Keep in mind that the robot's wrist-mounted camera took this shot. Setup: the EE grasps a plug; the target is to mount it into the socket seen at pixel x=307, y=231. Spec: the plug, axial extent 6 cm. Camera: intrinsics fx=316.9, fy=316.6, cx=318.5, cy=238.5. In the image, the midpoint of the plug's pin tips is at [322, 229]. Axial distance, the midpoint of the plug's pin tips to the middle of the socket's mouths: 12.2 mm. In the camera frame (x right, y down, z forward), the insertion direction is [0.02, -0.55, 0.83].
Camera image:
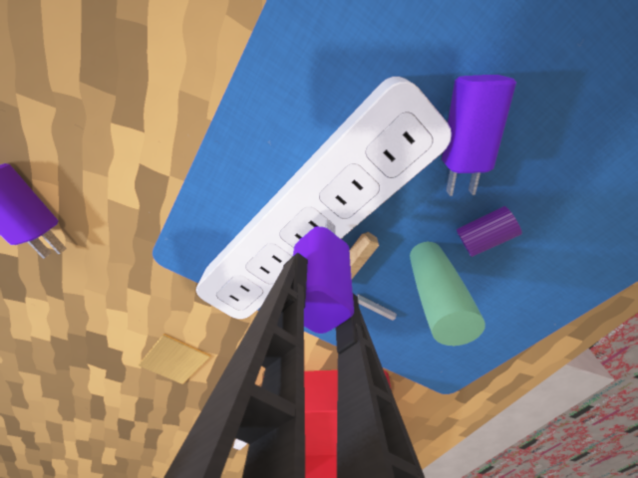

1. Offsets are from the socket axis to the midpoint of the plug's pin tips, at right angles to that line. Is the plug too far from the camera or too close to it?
Too close to the camera, by 9.5 mm.

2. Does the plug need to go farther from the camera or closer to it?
Farther from the camera, by 9.5 mm.

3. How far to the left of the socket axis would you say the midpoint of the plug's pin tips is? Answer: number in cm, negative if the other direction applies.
-0.89

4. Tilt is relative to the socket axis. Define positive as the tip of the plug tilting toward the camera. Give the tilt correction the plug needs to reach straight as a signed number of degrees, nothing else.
-2

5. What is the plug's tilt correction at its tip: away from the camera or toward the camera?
The tip needs 2° away from the camera.

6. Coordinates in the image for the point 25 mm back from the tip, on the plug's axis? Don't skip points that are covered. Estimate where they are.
[321, 258]

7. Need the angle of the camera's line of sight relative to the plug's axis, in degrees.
34

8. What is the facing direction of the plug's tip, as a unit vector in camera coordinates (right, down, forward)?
[0.03, -0.58, 0.81]

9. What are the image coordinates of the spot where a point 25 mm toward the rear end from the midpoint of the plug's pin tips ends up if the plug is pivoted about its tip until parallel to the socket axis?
[321, 256]
